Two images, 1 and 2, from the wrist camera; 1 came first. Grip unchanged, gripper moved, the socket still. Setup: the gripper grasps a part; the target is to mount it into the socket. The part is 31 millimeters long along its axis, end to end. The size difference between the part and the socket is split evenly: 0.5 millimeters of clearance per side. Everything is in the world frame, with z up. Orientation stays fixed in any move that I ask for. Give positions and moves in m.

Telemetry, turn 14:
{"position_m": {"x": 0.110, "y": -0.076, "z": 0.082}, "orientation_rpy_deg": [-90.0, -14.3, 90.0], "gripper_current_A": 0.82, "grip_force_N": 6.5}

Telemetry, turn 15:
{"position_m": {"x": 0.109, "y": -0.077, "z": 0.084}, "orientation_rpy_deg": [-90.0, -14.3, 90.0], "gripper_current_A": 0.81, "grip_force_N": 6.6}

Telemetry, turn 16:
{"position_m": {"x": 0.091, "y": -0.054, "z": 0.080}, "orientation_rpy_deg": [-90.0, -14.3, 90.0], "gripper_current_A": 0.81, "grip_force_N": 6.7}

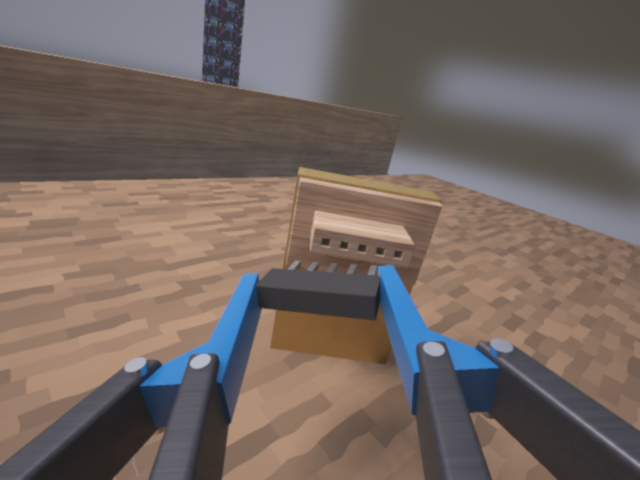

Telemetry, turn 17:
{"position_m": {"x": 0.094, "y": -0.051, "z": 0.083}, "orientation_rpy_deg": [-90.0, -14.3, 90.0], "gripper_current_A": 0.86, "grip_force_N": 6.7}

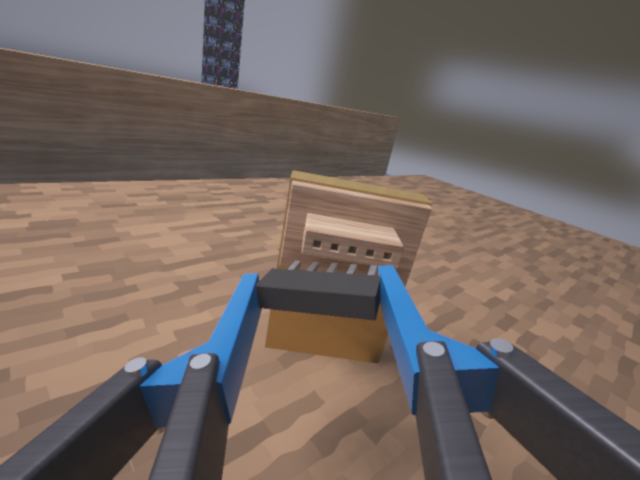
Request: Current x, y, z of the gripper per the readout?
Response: {"x": 0.094, "y": -0.051, "z": 0.083}
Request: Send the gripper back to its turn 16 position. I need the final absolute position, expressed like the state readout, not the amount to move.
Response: {"x": 0.091, "y": -0.054, "z": 0.080}
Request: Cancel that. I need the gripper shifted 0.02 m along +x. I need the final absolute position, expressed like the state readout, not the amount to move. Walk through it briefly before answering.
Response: Now at {"x": 0.094, "y": -0.051, "z": 0.083}
Move by {"x": 0.020, "y": 0.000, "z": 0.000}
x: 0.094 + 0.020 = 0.114
y: -0.051 + 0.000 = -0.051
z: 0.083 + 0.000 = 0.083
So: {"x": 0.114, "y": -0.051, "z": 0.083}
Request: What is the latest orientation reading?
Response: [-90.0, -14.3, 90.0]
